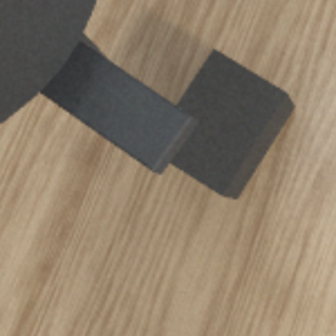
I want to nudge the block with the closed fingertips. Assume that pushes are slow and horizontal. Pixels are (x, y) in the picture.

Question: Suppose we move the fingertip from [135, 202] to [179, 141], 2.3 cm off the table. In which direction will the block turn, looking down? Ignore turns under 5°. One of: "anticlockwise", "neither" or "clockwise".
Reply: clockwise
